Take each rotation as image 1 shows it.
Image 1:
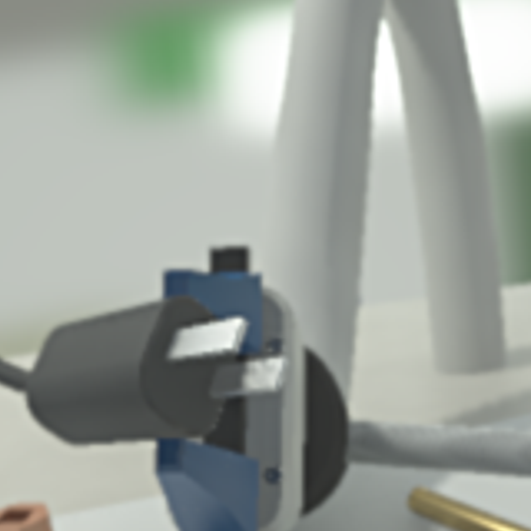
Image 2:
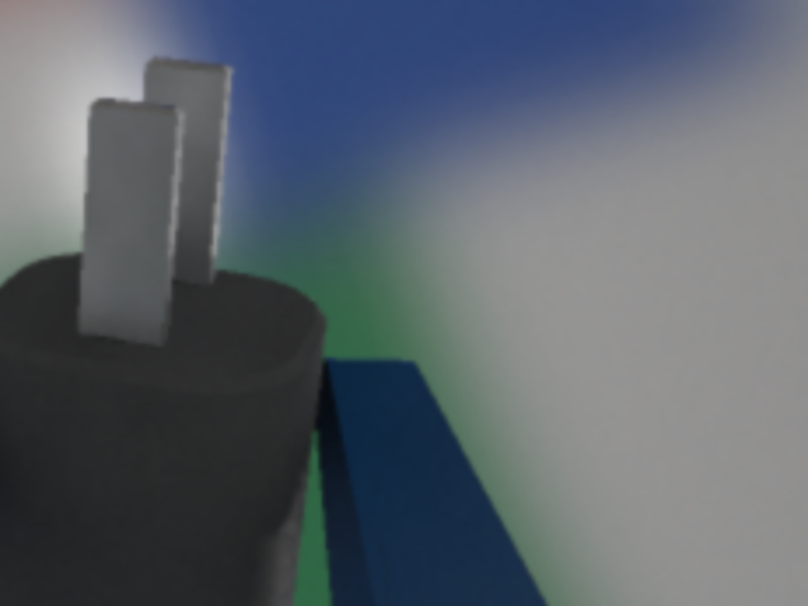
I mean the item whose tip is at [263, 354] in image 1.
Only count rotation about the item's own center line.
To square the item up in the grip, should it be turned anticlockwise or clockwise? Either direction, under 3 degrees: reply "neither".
Anticlockwise

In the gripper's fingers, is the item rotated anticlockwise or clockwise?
Clockwise
